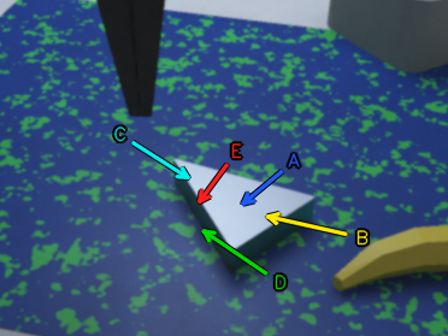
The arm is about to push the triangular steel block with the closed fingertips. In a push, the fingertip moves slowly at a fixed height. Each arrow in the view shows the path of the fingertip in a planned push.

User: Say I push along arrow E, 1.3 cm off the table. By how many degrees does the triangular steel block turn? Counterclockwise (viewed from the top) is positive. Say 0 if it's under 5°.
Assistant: 37
